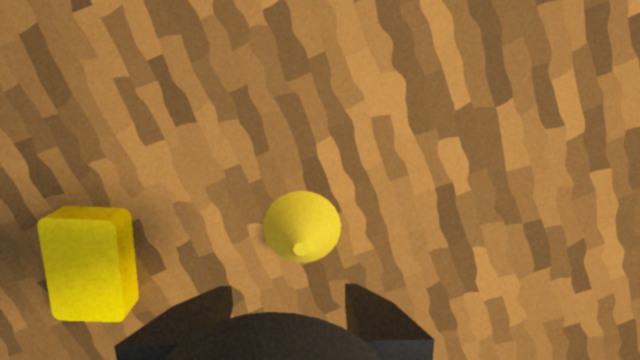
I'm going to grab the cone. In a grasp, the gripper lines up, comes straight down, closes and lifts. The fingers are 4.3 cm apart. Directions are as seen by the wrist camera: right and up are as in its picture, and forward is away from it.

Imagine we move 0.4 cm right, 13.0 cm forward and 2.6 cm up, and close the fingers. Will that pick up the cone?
No

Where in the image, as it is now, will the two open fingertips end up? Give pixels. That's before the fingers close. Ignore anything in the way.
(279, 204) and (339, 203)
